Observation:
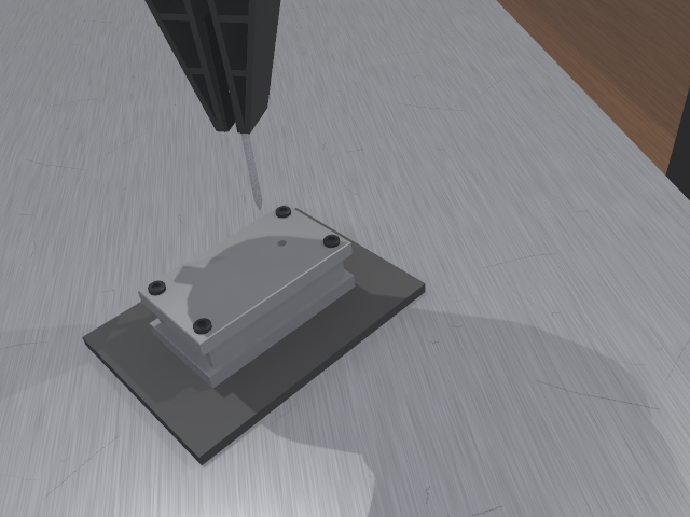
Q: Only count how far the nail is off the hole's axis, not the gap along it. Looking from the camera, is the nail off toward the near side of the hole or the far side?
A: Near side
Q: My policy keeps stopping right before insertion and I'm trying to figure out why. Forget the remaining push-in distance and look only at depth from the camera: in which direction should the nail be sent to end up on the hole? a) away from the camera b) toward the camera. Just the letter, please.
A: a
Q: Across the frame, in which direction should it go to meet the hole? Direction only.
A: right
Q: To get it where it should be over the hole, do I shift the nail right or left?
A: right
